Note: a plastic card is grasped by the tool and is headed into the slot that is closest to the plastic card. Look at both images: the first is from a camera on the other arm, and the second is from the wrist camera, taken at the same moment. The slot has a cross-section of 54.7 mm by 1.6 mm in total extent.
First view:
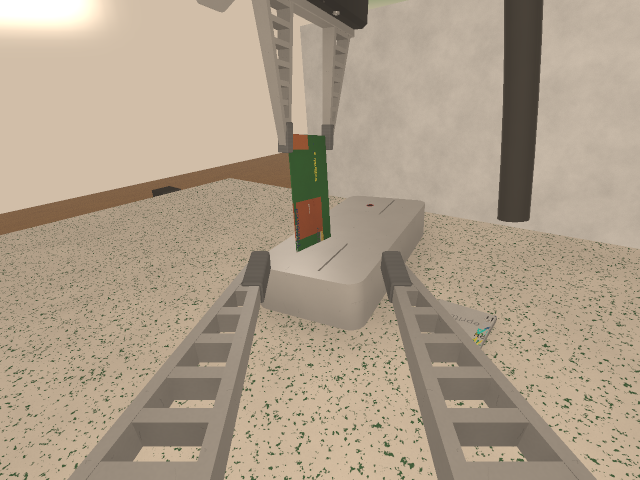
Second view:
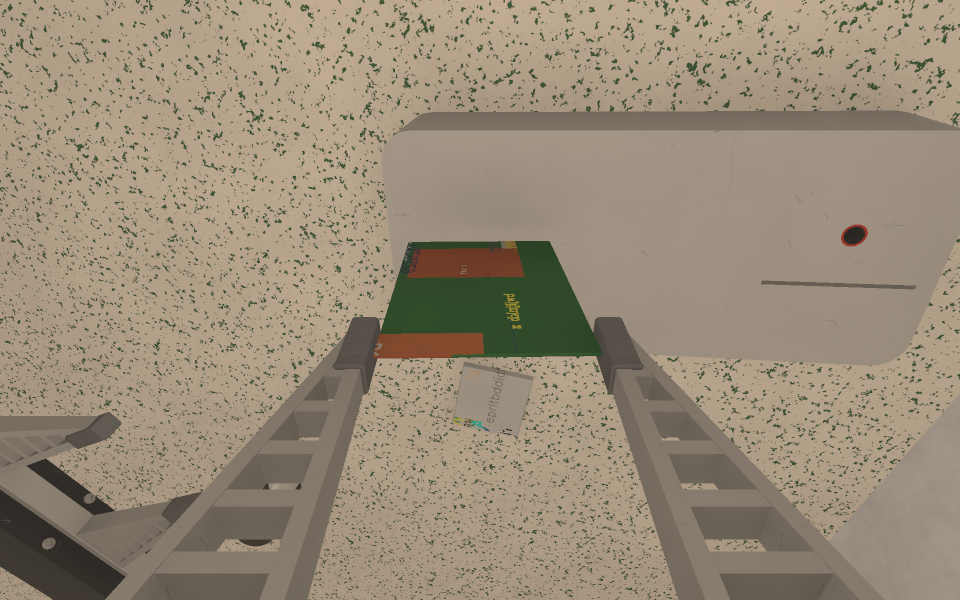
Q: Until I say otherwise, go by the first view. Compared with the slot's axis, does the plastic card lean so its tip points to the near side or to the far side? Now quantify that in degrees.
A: Near side, 10°
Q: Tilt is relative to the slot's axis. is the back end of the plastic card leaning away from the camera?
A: yes
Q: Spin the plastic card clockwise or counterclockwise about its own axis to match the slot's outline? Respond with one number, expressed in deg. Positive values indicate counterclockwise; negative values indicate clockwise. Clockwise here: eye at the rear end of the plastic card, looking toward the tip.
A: +1
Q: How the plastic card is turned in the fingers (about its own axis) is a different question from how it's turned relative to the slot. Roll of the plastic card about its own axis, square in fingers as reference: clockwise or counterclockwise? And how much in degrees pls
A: 0°
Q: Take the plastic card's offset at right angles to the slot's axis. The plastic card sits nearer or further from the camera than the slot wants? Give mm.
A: Further, 7.8 mm.
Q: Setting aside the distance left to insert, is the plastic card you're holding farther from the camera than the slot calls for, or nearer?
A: Farther
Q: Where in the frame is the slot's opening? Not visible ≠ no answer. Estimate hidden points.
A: [334, 256]
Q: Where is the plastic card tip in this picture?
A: [315, 244]
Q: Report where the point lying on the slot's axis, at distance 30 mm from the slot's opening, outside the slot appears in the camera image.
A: [332, 220]
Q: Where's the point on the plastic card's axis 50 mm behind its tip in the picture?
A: [310, 182]
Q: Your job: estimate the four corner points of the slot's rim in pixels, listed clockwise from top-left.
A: [317, 270], [346, 243], [348, 243], [319, 270]
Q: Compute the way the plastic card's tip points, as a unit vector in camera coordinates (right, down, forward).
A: [0.06, 0.97, 0.22]
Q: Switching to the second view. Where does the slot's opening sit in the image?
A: [483, 272]
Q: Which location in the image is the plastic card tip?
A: [479, 242]
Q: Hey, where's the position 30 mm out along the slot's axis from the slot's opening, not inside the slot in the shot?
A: [473, 309]
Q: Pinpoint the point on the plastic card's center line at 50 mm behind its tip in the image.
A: [483, 294]
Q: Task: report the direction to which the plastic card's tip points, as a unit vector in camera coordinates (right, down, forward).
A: [-0.02, -0.41, 0.91]
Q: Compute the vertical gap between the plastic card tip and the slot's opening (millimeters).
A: 8.2 mm
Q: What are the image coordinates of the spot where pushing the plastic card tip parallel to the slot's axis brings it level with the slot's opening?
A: [481, 234]
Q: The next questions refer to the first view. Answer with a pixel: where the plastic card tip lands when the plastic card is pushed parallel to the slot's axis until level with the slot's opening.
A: [315, 253]
